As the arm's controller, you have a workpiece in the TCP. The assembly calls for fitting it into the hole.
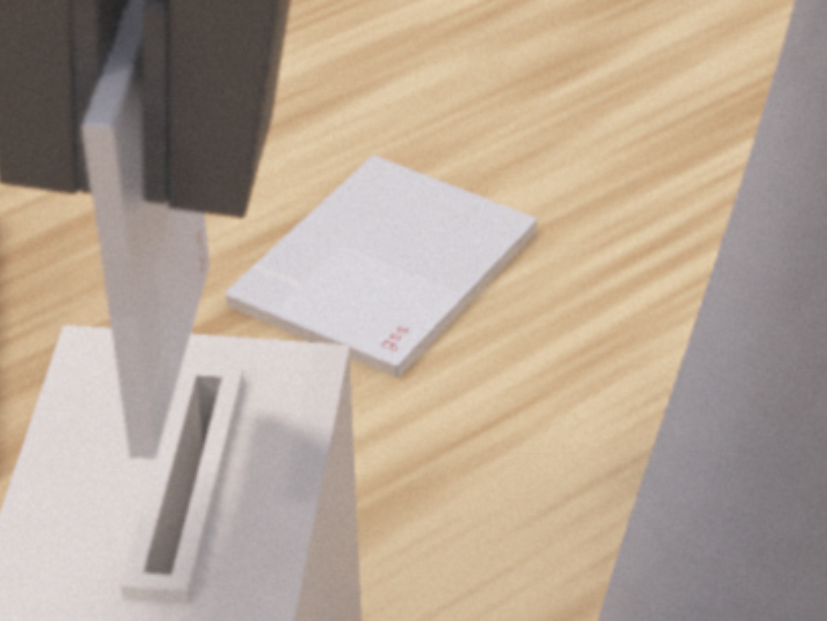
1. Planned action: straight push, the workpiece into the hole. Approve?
Yes. It's lined up and straight, so push it straight in.

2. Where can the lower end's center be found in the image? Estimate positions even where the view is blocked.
(171, 358)

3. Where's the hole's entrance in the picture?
(184, 470)

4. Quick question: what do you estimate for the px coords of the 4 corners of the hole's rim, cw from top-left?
(195, 374), (223, 376), (171, 575), (142, 573)

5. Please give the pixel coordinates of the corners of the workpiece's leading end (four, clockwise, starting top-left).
(185, 264), (210, 266), (156, 461), (129, 459)

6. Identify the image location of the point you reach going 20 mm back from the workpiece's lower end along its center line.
(148, 161)

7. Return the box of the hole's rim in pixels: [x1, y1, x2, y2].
[142, 374, 223, 575]

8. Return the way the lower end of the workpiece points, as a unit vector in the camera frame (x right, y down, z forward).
[-0.05, 0.71, 0.70]

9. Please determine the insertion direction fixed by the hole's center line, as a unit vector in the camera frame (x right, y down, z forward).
[-0.05, 0.71, 0.70]

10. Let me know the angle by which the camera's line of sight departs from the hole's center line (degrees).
46 degrees

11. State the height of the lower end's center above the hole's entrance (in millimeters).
12.7 mm

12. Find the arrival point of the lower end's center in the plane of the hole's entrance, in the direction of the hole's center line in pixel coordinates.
(184, 469)

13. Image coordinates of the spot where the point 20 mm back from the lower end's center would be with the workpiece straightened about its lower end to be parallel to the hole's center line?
(148, 161)
